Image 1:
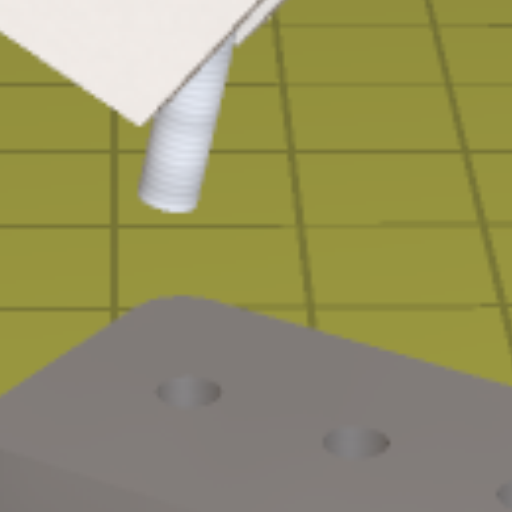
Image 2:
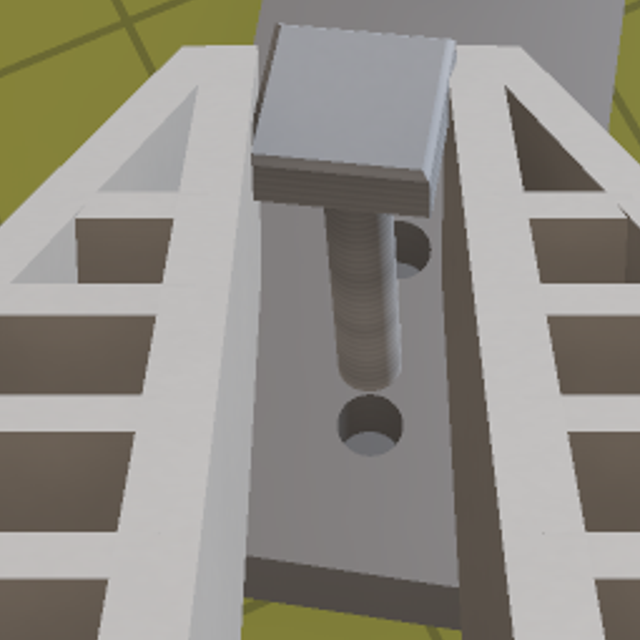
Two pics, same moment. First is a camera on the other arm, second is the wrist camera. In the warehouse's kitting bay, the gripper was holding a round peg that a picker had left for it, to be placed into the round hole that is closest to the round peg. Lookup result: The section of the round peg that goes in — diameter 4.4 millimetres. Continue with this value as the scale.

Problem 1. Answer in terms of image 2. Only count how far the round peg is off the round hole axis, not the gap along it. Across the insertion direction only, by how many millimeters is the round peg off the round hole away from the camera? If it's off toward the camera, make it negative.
-2 mm
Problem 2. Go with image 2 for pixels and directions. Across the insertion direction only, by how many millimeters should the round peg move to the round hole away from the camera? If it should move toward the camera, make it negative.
+2 mm
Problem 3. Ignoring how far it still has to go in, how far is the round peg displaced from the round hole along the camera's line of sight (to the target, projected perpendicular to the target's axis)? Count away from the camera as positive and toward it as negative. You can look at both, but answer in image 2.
-2 mm
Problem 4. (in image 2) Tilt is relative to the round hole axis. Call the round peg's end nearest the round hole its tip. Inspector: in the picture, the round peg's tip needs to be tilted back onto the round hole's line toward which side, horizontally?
Left
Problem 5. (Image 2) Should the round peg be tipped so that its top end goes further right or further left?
right
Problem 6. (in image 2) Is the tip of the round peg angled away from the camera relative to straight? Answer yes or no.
no
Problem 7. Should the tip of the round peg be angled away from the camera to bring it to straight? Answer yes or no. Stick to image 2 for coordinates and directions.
yes
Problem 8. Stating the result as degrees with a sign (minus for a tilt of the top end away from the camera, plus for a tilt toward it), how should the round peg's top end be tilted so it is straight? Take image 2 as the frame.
+12°
